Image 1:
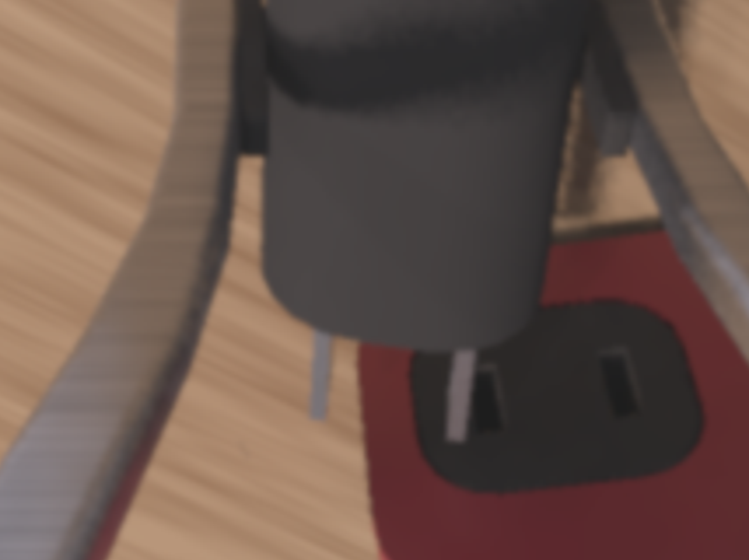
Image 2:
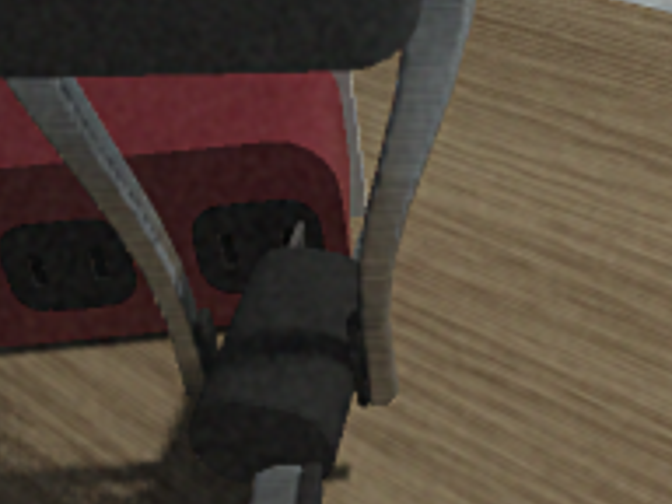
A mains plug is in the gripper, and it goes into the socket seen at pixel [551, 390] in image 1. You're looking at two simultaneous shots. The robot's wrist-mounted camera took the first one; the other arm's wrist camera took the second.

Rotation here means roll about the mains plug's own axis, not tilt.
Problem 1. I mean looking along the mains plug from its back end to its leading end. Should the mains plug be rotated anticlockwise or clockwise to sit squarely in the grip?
Anticlockwise
